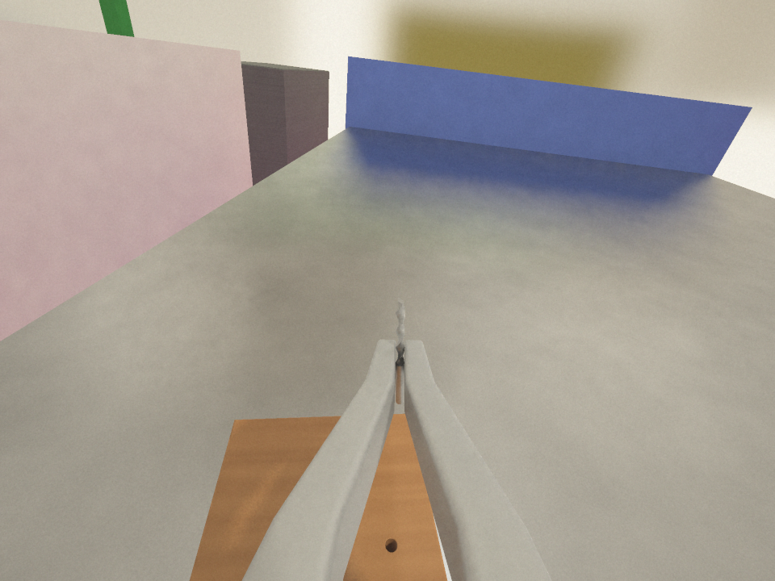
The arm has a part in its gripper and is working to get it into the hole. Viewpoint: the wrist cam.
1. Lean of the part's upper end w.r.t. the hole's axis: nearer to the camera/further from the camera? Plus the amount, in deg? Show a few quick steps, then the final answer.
Leading end at [399, 401]
30 mm back along its center line: [400, 347]
If it were straight, that would be at [410, 341]
The difference has a component of 7.0 px nearer to the camera
At about 1.95 px/mm, that's 7.0 / 1.95 = 3.6 mm
Its upper end leans asin(3.6 / 30) = 7° that way, so its leading end points further from the camera
Answer: Nearer, 7°
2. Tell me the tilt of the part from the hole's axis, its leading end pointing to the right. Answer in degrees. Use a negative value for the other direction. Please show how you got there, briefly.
Leading end at [399, 401]
30 mm back along its center line: [400, 347]
If it were straight, that would be at [410, 341]
The difference has a component of 8.8 px to the left
At about 3.0 px/mm, that's 8.8 / 3.0 = 2.9 mm
Its upper end leans asin(2.9 / 30) = 6° that way, so its leading end points to the right
Answer: +6
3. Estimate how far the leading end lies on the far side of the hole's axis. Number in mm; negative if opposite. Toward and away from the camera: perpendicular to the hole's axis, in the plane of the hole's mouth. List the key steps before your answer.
Leading end at [399, 401], hole at [391, 545]
Gap along the axis ≈ 17.4 mm
Pushed straight in, it lands at [394, 430]
Its miss has a component of 109.7 px further from the camera
Scale that way ≈ 2.71 px/mm
Offset = 109.7 / 2.71 = 40.5 mm
Answer: +40.5
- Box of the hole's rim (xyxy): [385, 538, 397, 552]
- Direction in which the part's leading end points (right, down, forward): [0.01, 0.79, 0.61]
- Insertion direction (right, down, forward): [-0.11, 0.84, 0.53]
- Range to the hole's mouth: 13.4 cm
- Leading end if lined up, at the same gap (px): [398, 516]
